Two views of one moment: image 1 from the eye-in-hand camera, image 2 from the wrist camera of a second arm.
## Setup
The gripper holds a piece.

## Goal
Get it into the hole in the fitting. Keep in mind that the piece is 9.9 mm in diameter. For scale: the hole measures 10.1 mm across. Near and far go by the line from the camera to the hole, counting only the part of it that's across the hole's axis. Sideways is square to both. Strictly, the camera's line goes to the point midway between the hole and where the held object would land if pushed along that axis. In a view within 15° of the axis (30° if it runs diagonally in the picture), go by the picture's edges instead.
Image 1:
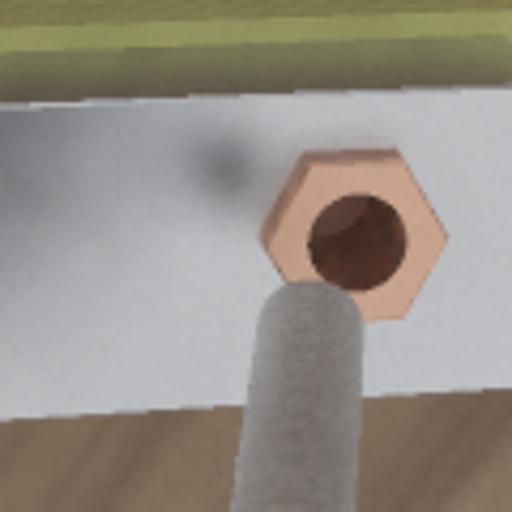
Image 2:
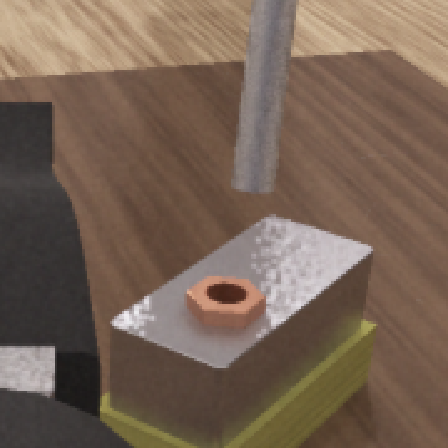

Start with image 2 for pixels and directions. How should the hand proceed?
Swing the piece's tail end 12 degrees toward the camera, pivoting on its tip. Move the piece 3.6 mm left and 7.8 mm toward the camera. Then slide it straight in.
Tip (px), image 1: (311, 330)
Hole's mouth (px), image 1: (357, 243)
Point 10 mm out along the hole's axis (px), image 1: (375, 272)
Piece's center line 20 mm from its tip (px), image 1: (301, 426)
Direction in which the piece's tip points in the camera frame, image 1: [0.00, -0.56, 0.83]
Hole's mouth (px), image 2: (226, 293)
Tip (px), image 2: (252, 188)
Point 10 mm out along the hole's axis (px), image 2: (230, 255)
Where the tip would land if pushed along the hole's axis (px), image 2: (243, 278)
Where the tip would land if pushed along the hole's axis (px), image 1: (273, 254)
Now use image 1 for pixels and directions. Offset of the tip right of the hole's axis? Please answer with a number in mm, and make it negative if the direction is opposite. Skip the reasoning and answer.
-7.9
